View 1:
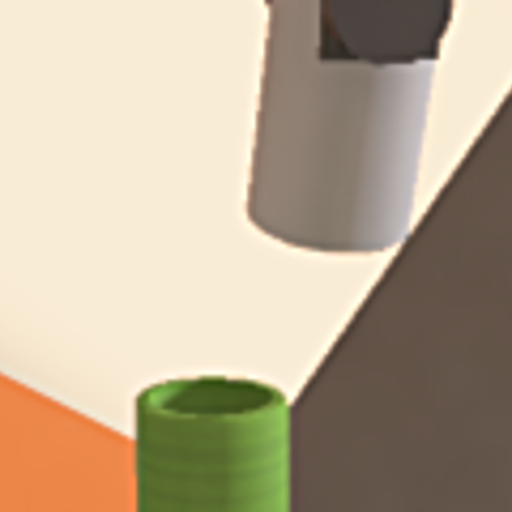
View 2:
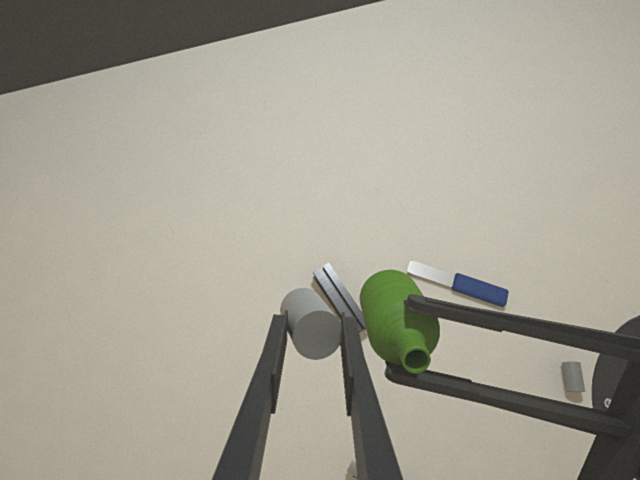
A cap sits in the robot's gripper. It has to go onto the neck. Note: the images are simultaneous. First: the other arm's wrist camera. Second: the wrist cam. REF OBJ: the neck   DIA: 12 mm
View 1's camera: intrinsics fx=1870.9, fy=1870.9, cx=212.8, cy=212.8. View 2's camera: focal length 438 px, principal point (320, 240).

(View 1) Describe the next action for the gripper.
Swing the cap's rear end 6° left and 12° away from the camera, pivoting on its leading end. Shift the cap 10.3 mm left and 52.2 mm towards the camera. Then slide it straight on.
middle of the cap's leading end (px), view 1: (327, 220)
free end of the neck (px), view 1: (211, 396)
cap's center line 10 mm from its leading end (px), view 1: (339, 131)
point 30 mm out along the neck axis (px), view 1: (209, 11)
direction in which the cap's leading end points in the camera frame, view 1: [-0.10, 0.91, 0.40]
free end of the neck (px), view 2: (416, 360)
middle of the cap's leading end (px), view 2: (301, 308)
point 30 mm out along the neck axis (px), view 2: (434, 402)
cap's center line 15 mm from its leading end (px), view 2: (309, 321)
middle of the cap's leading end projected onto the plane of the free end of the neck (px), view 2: (302, 305)
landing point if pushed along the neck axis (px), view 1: (327, 254)
